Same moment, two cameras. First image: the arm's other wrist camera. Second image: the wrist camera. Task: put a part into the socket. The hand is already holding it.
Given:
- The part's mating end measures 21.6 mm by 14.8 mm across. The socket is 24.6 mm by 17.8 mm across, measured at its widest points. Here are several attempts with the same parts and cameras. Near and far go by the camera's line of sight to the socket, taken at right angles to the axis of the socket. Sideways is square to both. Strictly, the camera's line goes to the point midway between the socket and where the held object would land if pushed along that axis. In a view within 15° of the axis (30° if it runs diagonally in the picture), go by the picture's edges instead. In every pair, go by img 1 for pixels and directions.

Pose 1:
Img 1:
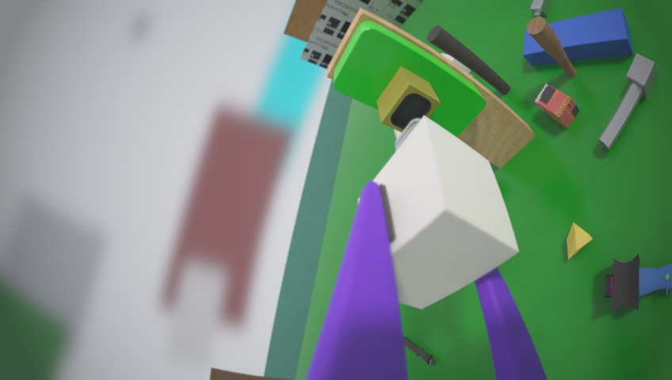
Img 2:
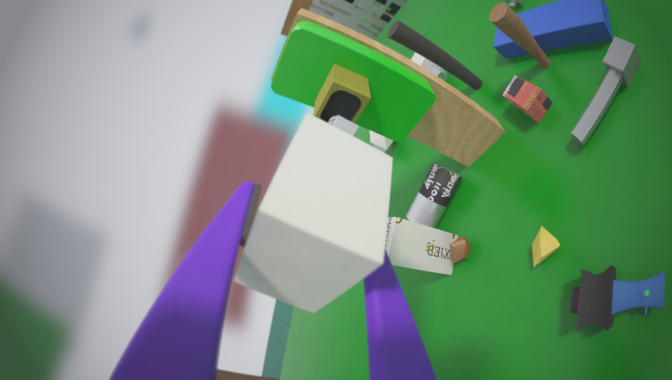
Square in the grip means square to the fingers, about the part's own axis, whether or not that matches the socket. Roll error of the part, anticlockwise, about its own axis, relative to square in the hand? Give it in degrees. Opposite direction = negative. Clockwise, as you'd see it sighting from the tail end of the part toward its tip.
0
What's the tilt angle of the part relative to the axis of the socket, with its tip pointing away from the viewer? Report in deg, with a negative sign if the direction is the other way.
11

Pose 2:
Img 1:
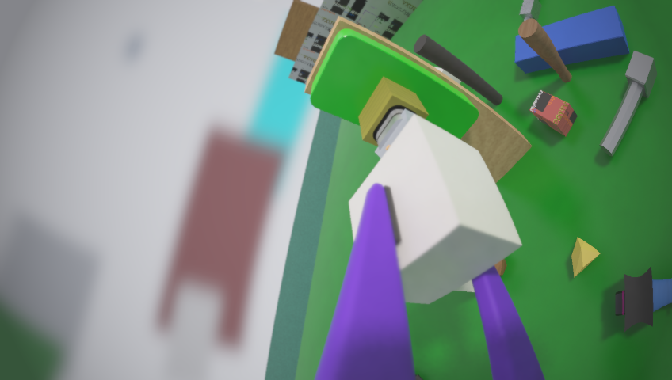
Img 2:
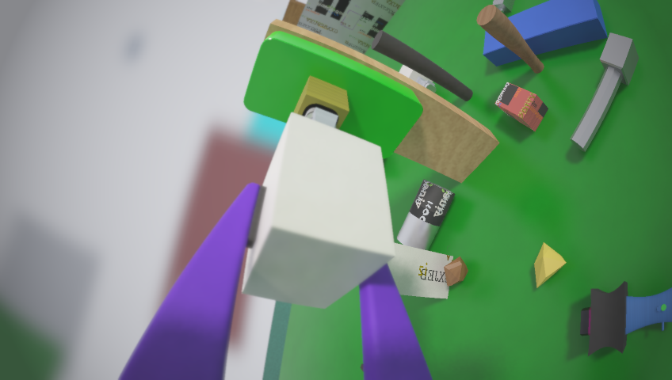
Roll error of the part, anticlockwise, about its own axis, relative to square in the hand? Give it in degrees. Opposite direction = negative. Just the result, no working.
0
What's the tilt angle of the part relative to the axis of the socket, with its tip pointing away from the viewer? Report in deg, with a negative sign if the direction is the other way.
0

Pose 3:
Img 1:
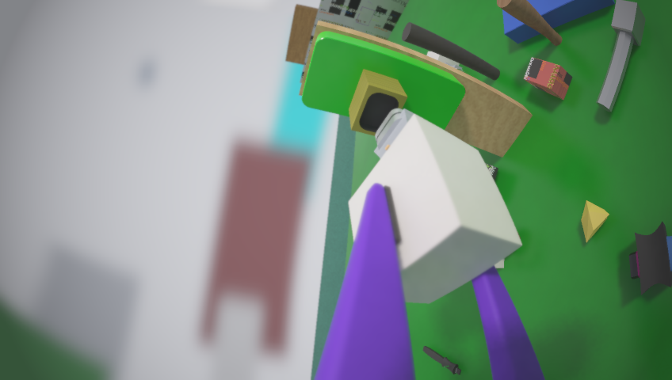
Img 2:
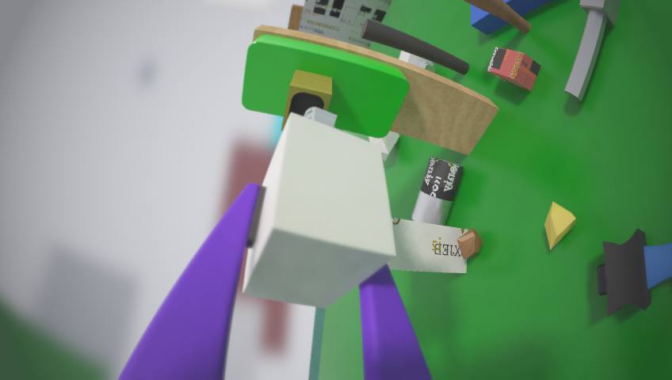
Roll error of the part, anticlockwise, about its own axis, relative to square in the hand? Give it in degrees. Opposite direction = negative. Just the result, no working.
0
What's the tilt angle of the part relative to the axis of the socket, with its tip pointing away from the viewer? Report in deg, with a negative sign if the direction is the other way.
-1

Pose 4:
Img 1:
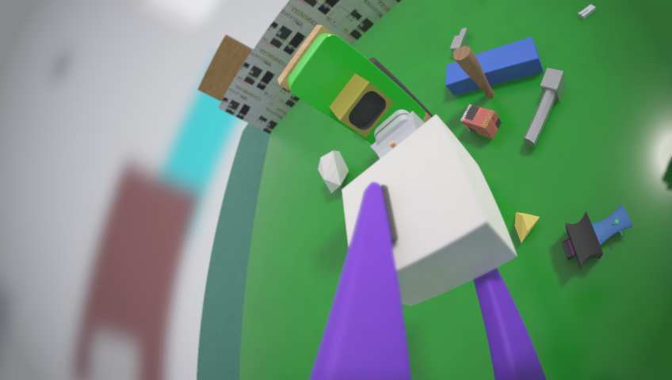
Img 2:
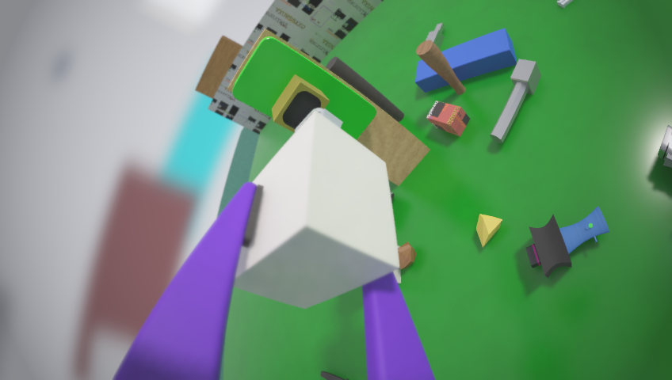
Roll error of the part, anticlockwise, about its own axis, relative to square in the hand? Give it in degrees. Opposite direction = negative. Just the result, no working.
-16
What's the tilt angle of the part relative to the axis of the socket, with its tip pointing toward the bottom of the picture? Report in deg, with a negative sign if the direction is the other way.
-8

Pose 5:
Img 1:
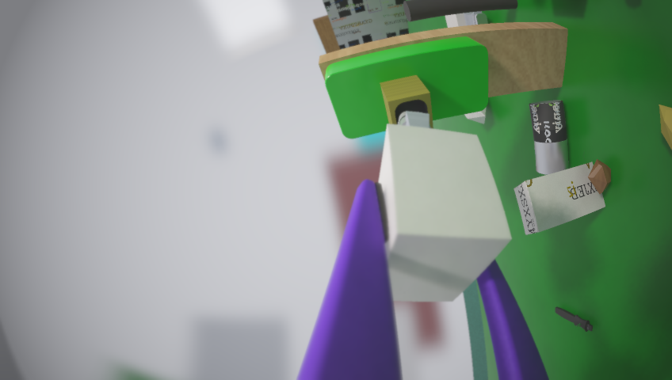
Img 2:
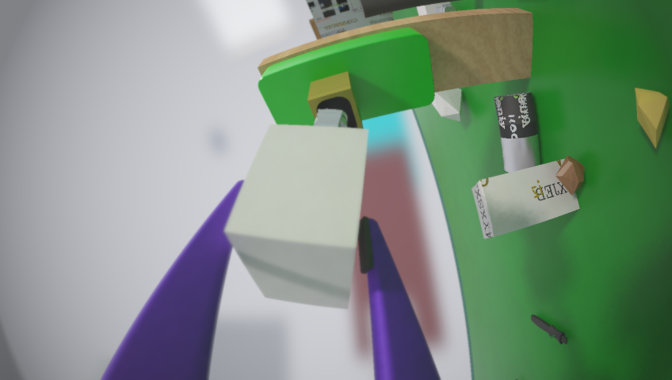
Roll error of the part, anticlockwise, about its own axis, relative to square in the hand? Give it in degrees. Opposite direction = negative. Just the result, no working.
26

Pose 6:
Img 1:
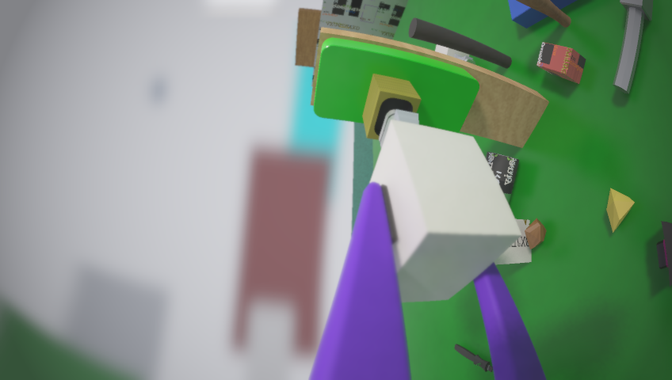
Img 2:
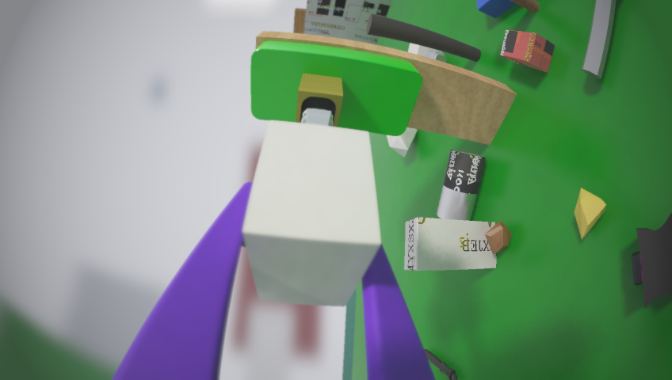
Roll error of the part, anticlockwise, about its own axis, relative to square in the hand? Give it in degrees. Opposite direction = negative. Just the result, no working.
16
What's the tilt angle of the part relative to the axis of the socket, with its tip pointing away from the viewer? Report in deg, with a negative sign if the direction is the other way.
0
